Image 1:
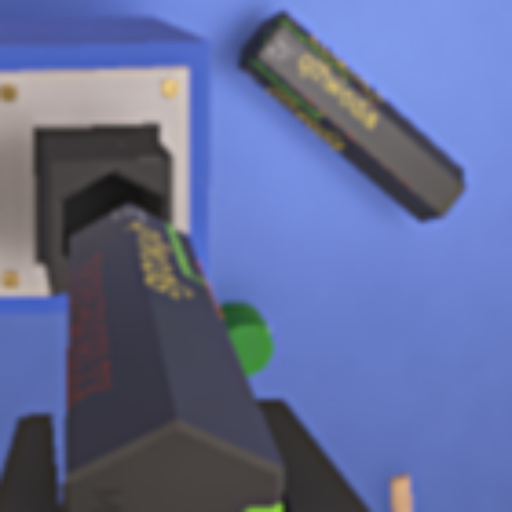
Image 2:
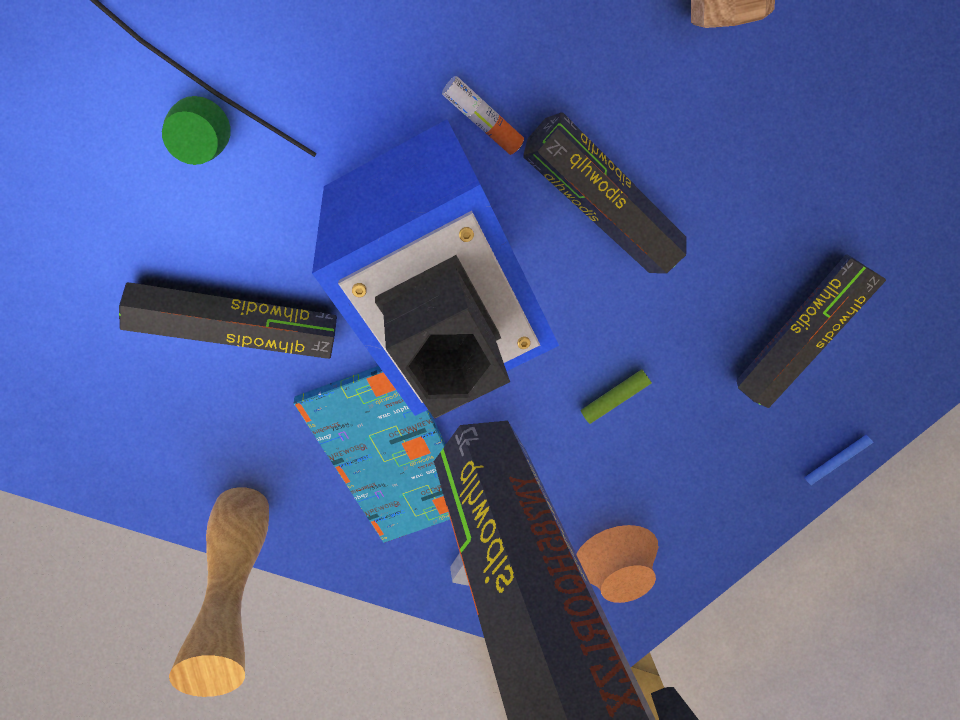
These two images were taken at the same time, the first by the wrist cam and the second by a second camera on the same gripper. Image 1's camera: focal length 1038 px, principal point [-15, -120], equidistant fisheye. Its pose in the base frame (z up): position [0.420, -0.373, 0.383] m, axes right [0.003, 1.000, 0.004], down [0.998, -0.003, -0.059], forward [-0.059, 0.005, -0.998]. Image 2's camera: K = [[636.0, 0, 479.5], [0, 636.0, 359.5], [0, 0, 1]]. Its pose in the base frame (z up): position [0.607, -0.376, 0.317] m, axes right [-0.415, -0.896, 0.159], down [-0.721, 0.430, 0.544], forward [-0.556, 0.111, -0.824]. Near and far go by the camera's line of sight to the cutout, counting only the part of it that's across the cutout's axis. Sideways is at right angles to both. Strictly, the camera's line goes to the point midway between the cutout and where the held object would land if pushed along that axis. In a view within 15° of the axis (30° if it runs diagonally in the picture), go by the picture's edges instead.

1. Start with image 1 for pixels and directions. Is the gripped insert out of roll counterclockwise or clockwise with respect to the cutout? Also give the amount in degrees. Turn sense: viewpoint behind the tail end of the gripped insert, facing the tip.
0°
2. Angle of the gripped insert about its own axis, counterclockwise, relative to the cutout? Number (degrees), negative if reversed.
0
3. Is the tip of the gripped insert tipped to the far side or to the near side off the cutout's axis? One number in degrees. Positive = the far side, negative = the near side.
3
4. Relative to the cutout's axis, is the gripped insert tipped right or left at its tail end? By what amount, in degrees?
left, 4°
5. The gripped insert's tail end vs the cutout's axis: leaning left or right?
left
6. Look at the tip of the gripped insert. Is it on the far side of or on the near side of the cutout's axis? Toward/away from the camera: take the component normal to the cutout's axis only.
near side
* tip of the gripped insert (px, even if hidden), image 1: [128, 267]
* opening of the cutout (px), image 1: [112, 227]
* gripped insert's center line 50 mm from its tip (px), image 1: [144, 358]
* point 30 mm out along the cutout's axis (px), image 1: [129, 265]
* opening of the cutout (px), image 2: [450, 366]
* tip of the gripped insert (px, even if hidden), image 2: [480, 454]
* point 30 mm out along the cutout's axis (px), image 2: [462, 422]
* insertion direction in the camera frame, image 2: [-0.16, -0.54, 0.82]
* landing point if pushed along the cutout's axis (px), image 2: [460, 371]
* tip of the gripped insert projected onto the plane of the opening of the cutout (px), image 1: [103, 214]
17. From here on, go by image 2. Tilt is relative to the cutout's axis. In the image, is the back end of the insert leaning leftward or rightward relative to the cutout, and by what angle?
Rightward, 5°
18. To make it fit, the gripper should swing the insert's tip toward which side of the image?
Right
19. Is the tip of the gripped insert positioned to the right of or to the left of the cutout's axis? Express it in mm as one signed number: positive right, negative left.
3.0
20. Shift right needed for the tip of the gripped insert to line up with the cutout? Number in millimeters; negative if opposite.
-3.0
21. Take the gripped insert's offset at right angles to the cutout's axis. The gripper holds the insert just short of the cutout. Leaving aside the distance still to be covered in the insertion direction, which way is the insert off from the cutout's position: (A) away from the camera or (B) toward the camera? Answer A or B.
A
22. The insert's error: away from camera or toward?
Away from the camera.
